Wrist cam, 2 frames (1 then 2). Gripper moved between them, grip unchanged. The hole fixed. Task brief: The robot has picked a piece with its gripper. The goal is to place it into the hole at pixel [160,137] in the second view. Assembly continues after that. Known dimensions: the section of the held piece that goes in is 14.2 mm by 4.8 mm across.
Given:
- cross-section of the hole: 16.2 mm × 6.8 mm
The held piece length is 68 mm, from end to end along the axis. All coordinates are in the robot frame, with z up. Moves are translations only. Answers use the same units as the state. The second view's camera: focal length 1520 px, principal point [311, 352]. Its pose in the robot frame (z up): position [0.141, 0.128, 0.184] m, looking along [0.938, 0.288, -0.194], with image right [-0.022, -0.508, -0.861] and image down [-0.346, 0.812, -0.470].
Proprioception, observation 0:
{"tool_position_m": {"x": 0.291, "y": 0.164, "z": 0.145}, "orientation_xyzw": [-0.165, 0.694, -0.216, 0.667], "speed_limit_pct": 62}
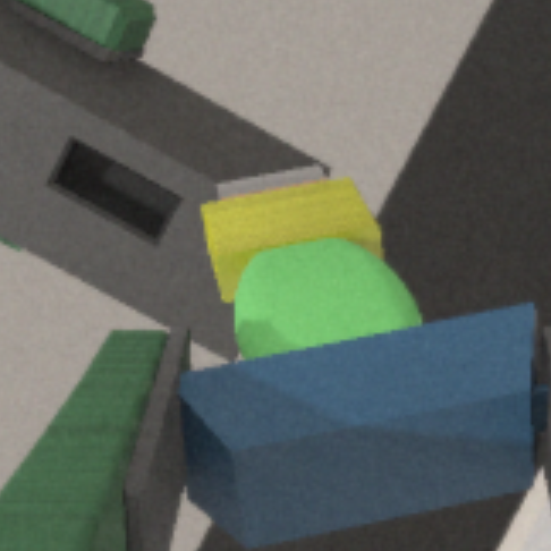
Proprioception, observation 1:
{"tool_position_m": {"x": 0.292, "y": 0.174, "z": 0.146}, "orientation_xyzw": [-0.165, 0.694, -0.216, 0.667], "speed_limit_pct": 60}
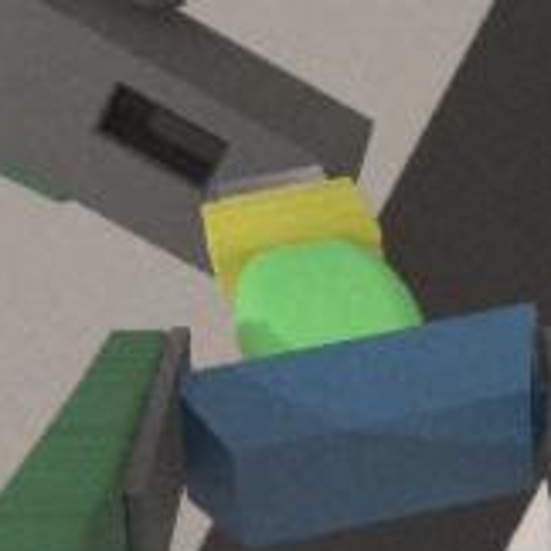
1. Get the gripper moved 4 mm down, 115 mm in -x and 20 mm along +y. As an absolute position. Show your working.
Now at {"x": 0.292, "y": 0.174, "z": 0.146}
Move by {"x": -0.115, "y": 0.020, "z": -0.004}
x: 0.292 - 0.115 = 0.177
y: 0.174 + 0.020 = 0.194
z: 0.146 - 0.004 = 0.142
Answer: {"x": 0.177, "y": 0.194, "z": 0.142}
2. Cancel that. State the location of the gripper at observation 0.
{"x": 0.291, "y": 0.164, "z": 0.145}
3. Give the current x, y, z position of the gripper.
{"x": 0.292, "y": 0.174, "z": 0.146}
